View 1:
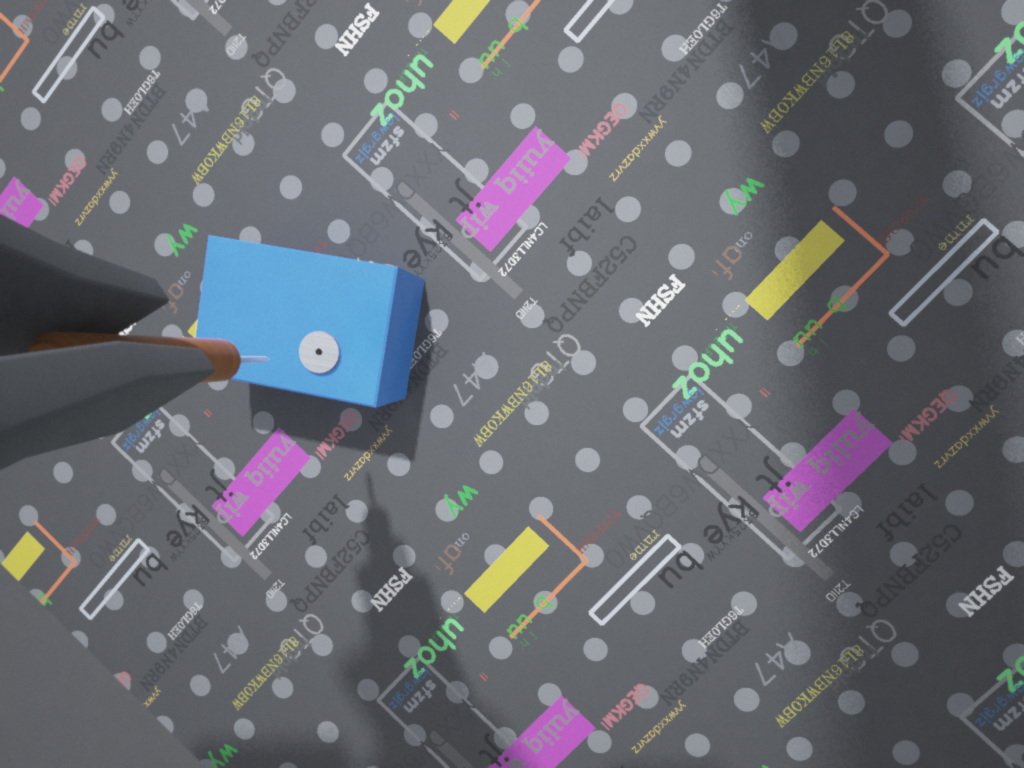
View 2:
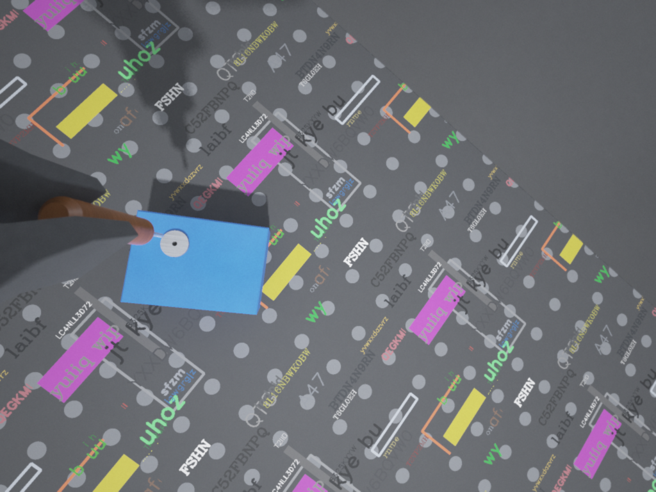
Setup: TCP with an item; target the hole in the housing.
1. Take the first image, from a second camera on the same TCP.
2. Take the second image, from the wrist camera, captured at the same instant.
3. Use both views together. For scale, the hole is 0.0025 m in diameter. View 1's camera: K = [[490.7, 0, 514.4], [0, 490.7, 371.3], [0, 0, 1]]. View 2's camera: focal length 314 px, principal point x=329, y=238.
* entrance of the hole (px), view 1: x=318, y=352
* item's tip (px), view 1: x=269, y=359
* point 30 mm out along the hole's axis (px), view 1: x=264, y=353
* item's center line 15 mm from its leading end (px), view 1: x=238, y=359
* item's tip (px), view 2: x=163, y=236
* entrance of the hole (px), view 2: x=174, y=243
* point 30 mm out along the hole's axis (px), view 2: x=151, y=238
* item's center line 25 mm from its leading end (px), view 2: x=136, y=230
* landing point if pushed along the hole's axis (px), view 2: x=179, y=240
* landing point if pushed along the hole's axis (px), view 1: x=311, y=357

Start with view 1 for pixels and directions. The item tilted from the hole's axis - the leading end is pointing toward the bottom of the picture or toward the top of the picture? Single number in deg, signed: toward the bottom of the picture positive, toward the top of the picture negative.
+0.6

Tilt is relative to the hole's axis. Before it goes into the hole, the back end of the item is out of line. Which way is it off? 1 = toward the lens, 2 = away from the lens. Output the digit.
1

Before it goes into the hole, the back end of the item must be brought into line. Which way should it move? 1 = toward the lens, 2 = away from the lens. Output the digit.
2

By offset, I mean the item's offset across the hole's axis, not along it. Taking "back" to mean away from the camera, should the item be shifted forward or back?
forward

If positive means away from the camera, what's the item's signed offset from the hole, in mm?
+2.7 mm

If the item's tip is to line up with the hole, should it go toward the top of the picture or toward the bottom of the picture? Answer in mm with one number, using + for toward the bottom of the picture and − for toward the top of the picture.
-1.7
